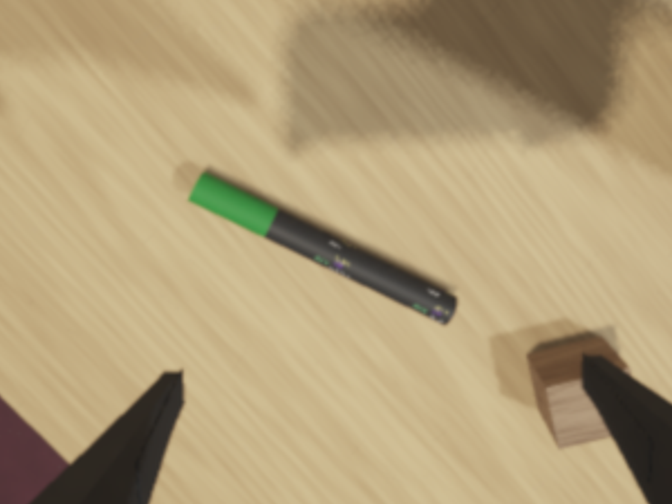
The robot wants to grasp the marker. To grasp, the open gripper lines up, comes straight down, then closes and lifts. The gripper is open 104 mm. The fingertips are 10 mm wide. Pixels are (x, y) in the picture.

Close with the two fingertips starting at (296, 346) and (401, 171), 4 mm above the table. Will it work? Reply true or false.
true
